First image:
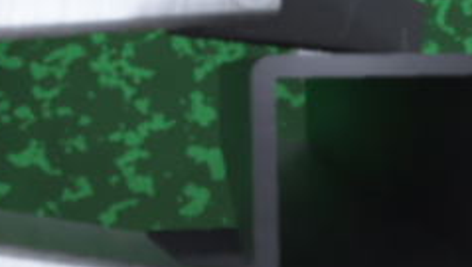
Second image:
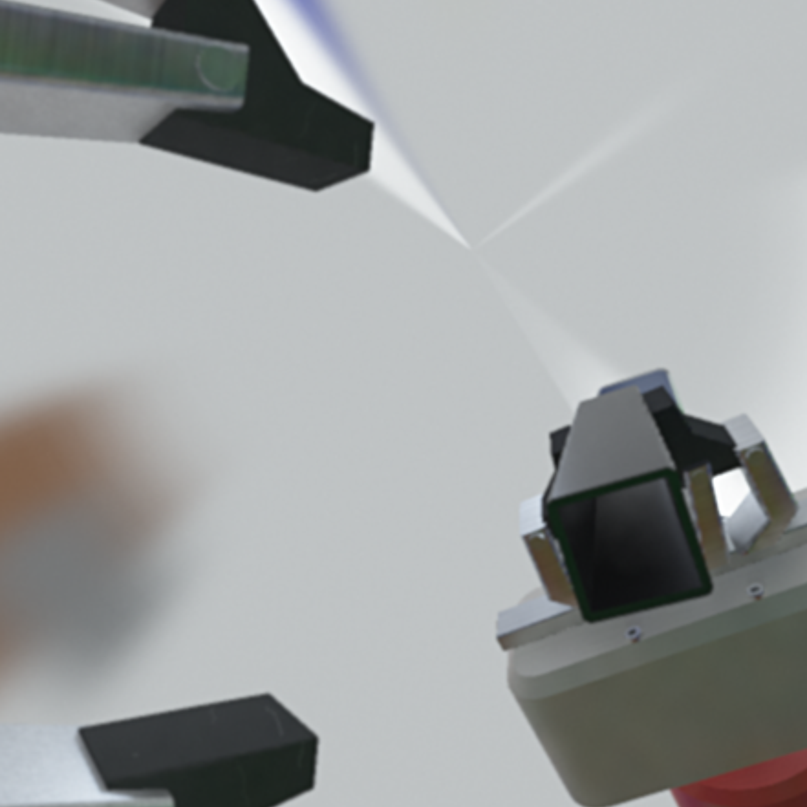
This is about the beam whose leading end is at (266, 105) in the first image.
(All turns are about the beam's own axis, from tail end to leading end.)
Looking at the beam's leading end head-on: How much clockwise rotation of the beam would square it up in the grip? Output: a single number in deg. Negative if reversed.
-6

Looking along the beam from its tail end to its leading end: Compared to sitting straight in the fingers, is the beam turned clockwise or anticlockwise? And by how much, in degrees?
6° anticlockwise

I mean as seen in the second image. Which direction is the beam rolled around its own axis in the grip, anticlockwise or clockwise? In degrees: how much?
6° clockwise
